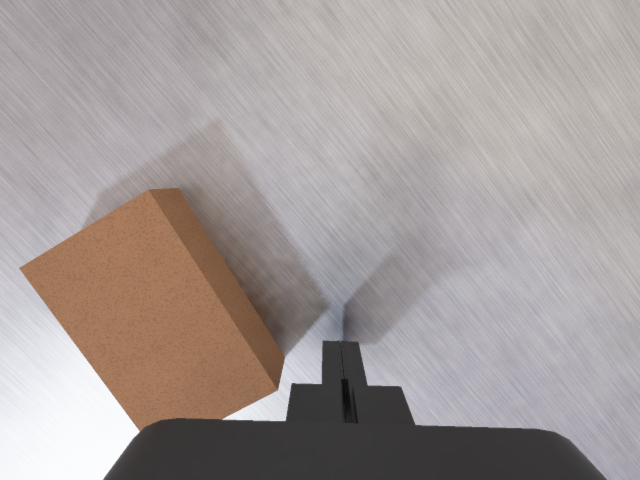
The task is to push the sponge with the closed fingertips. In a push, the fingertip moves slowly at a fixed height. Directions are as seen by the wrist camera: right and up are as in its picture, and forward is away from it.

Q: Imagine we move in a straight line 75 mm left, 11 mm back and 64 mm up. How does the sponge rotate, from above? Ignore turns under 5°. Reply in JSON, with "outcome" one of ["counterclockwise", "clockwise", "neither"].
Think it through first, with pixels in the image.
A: The push goes from (339, 359) to (175, 226).
In the image, it goes mostly left.
The center of mass is at (167, 317).
The push's line passes above the center of mass.
Pushing left, above the center of mass, turns it counterclockwise.
Answer: {"outcome": "counterclockwise"}

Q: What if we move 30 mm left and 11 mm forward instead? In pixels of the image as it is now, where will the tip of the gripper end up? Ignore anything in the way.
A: (280, 352)
